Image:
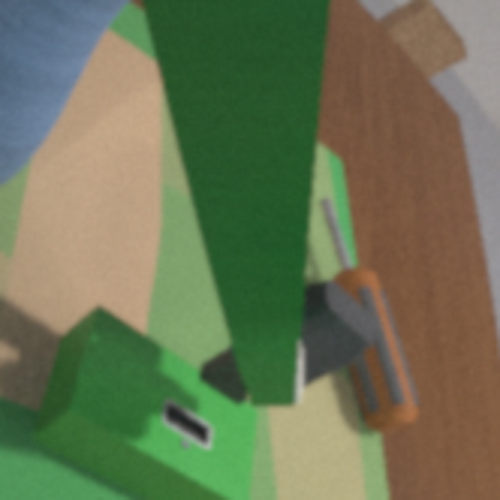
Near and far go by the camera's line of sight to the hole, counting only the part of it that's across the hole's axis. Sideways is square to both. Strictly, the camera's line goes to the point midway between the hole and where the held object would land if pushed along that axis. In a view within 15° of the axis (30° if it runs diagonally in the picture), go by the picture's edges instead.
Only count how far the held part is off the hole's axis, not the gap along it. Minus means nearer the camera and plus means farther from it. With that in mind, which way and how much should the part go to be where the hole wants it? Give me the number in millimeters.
-6.2 mm
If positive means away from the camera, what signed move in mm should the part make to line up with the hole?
-6.2 mm
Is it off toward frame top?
Yes
